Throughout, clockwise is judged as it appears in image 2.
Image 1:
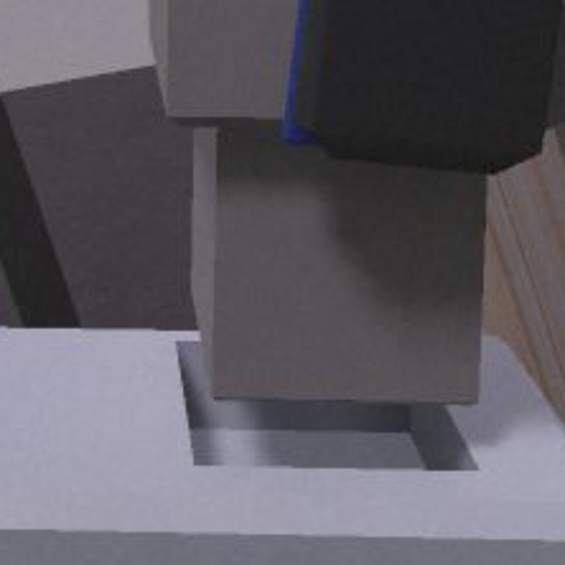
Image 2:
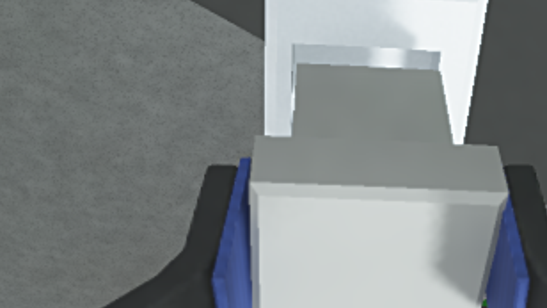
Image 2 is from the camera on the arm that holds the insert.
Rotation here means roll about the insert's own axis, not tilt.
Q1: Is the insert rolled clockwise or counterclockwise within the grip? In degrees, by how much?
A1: clockwise, 4°
